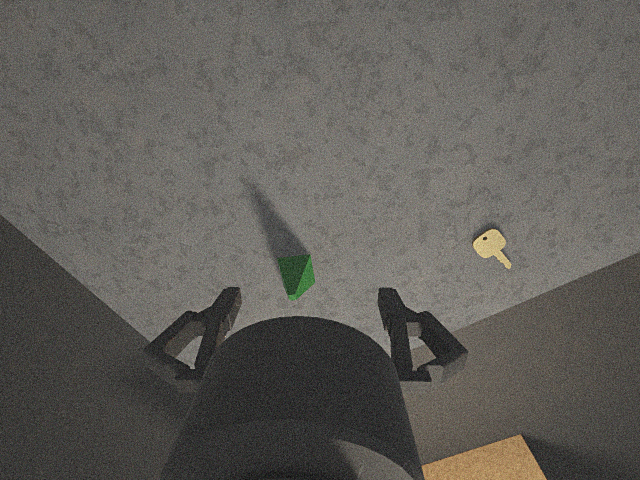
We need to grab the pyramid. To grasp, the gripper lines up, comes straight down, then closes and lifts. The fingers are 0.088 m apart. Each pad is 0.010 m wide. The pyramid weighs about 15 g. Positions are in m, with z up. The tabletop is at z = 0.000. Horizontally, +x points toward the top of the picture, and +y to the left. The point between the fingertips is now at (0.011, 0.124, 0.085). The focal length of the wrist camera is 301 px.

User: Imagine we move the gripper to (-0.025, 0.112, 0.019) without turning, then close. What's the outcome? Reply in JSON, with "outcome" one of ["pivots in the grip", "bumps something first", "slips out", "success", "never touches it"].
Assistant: {"outcome": "success"}
